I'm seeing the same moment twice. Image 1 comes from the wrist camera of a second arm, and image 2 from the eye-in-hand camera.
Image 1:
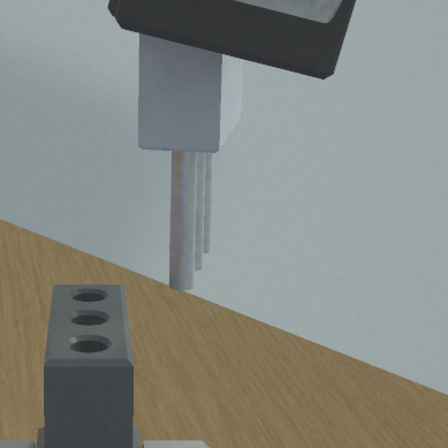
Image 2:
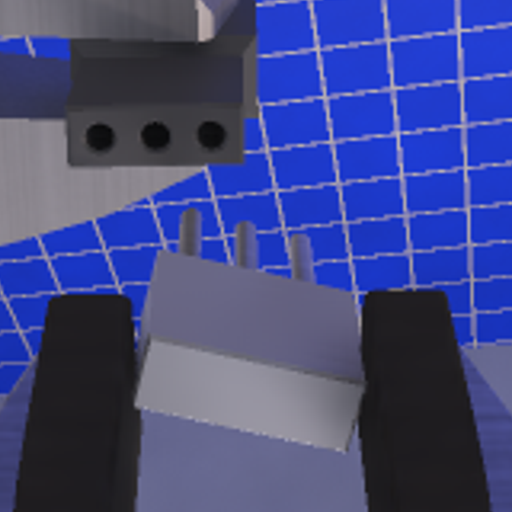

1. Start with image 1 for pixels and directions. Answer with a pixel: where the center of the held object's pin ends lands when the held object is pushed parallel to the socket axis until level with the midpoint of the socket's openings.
(190, 283)

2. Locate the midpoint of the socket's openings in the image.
(88, 317)

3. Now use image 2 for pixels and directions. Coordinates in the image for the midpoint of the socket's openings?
(155, 137)

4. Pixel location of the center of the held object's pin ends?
(245, 230)

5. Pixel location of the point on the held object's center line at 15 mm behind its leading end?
(247, 326)

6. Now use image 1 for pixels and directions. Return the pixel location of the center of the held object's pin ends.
(190, 267)

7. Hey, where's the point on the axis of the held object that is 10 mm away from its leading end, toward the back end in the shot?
(193, 152)

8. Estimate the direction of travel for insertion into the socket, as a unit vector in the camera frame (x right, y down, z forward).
[0.00, 0.98, 0.21]

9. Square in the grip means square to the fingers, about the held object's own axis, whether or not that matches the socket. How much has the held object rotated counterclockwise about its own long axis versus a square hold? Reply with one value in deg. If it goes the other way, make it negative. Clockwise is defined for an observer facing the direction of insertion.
-15

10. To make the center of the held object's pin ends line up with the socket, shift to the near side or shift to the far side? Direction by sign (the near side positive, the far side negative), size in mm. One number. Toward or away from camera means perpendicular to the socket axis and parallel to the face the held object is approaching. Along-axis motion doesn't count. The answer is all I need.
9

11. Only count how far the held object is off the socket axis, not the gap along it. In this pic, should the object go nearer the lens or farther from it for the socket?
Nearer

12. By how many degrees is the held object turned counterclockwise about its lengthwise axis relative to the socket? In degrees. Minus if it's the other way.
-15

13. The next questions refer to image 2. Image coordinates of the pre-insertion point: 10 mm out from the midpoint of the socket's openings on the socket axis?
(147, 188)

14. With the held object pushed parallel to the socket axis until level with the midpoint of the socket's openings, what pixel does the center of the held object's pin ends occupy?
(245, 222)

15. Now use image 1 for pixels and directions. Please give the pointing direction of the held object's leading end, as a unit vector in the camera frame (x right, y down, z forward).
[0.00, 0.98, 0.21]

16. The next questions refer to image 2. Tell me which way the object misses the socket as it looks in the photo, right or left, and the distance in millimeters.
Right, 9 millimeters

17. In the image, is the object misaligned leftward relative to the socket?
No
